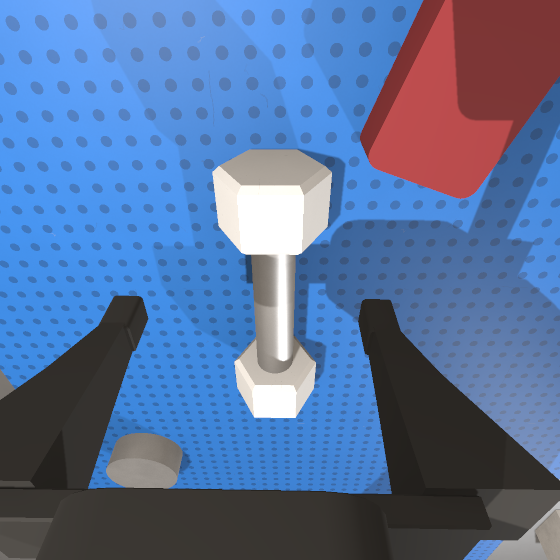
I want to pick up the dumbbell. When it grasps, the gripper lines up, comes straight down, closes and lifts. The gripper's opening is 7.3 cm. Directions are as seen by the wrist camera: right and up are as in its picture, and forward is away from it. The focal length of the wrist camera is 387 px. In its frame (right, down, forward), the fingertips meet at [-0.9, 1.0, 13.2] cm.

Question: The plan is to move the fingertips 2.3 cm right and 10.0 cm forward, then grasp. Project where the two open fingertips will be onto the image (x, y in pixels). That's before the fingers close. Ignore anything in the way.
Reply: [242, 296] and [364, 297]

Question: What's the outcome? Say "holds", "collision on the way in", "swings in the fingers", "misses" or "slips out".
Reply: holds
